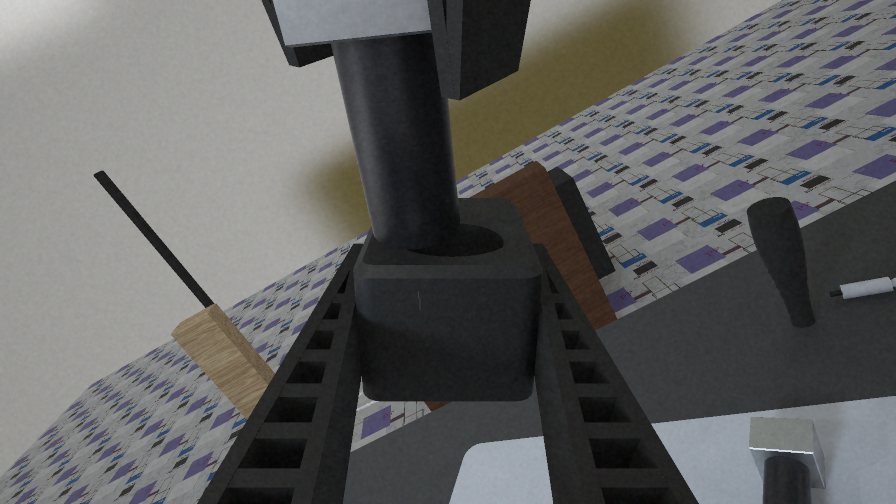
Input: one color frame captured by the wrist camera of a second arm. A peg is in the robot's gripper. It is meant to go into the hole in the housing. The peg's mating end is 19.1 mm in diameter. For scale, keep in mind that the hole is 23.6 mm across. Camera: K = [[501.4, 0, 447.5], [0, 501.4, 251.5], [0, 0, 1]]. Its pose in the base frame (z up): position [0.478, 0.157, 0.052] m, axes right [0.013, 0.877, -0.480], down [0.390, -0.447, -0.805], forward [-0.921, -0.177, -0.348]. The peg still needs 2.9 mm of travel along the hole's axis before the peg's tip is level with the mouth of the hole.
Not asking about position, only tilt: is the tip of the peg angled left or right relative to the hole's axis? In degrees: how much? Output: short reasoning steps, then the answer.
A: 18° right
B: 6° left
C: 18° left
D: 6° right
Tip at (416, 223)
30 mm back along its center line: (394, 86)
If it were straight, that would be at (412, 78)
The difference has a component of 16.5 px left
At about 5.31 px/mm, that's 16.5 / 5.31 = 3.1 mm
Its tail end leans asin(3.1 / 30) = 6° that way, so its tip points right
So: D

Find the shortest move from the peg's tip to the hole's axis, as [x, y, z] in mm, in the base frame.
[-2.3, 6.8, -3.7]

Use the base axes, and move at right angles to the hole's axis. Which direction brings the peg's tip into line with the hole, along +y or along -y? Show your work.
Move right ≈ 7.8 mm, along [-0.02, 0.88, -0.48]
Move to the far side ≈ 2.2 mm, along [-1.00, -0.01, 0.01]
y: 7.8 × 0.88 + 2.2 × -0.01 = 6.8 mm
So: +y

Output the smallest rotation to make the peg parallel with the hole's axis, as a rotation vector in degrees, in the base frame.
[-6, -12, 6]

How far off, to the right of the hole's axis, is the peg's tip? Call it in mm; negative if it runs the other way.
-7.8

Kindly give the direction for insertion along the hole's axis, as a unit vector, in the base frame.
[0.00, -0.48, -0.88]

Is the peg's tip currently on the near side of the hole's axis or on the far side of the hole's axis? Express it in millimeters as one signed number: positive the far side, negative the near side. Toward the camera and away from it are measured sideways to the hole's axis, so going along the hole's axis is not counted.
-2.2

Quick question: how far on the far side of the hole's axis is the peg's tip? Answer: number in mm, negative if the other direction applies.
-2.2

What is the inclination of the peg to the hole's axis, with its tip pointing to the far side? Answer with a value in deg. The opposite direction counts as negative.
13

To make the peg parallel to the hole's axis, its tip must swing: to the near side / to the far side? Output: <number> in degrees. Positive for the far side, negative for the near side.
-13

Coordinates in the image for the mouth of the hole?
(451, 232)

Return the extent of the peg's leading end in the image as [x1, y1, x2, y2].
[372, 201, 459, 249]

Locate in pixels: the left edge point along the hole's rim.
(399, 232)

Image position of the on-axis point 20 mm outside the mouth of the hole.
(451, 142)

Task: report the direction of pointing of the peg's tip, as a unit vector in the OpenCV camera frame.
[0.10, 0.80, 0.59]

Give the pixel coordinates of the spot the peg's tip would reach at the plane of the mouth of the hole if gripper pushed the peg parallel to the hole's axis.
(416, 236)
